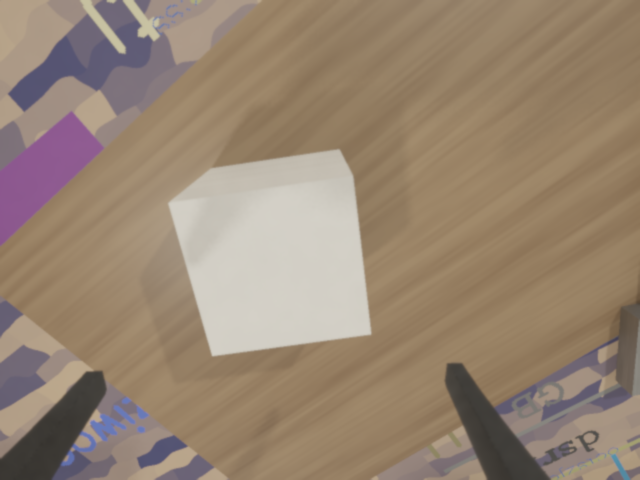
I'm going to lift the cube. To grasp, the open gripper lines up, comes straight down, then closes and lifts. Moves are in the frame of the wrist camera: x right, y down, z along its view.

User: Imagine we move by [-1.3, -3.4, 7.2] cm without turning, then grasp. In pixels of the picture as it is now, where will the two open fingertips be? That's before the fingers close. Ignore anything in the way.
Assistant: [161, 250] and [367, 246]

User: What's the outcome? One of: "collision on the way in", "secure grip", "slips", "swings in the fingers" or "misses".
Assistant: secure grip

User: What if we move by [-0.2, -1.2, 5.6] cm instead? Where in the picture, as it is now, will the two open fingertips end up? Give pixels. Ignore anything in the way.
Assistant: [172, 305] and [399, 300]

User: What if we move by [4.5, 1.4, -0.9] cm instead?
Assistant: [264, 448] and [631, 438]
